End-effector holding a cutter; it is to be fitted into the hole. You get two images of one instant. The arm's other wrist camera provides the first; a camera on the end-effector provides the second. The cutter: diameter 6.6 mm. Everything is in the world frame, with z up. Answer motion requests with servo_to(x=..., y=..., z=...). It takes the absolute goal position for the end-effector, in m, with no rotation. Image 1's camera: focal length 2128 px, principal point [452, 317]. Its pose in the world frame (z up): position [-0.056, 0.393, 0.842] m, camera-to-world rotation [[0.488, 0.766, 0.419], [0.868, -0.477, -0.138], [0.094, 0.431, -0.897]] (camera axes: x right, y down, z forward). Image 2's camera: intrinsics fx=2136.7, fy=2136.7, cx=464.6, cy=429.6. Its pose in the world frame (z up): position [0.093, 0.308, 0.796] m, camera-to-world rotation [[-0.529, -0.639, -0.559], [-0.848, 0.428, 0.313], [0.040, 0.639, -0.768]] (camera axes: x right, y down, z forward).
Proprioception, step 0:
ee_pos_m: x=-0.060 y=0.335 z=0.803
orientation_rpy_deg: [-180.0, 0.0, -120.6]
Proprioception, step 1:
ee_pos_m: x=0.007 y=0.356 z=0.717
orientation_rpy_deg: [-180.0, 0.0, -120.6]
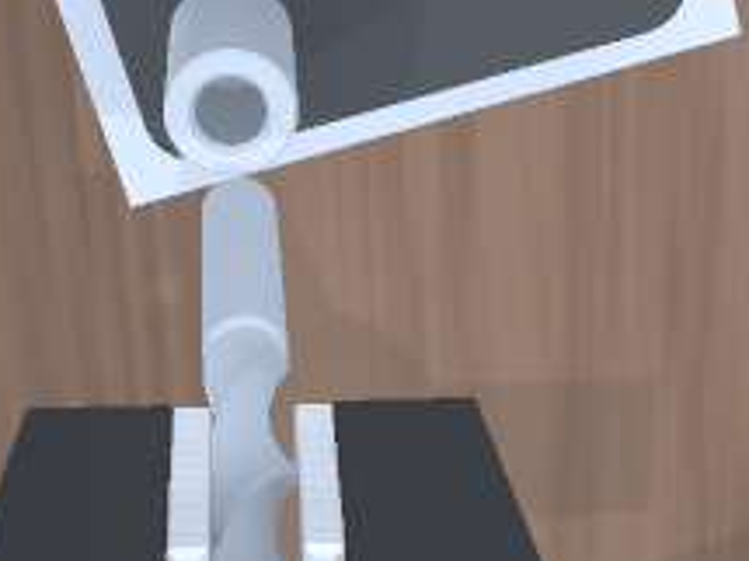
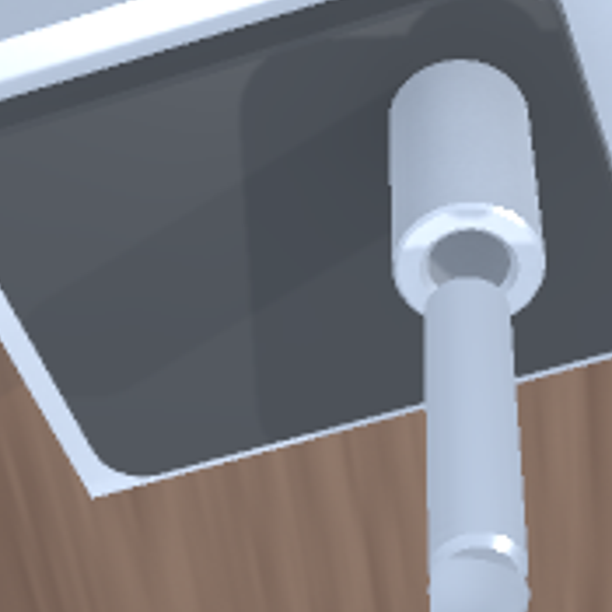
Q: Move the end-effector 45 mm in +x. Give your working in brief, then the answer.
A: Now at x=0.007 y=0.356 z=0.717
Move by x=0.045 y=0.000 z=0.000
x: 0.007 + 0.045 = 0.052
y: 0.356 + 0.000 = 0.356
z: 0.717 + 0.000 = 0.717
Final answer: servo_to(x=0.052, y=0.356, z=0.717)
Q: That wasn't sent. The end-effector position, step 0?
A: x=-0.060 y=0.335 z=0.803
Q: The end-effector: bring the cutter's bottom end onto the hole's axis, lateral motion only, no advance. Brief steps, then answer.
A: Now at x=0.007 y=0.356 z=0.717
Move by x=-0.004 y=0.002 z=0.000
x: 0.007 - 0.004 = 0.003
y: 0.356 + 0.002 = 0.358
z: 0.717 + 0.000 = 0.717
Final answer: servo_to(x=0.003, y=0.358, z=0.717)
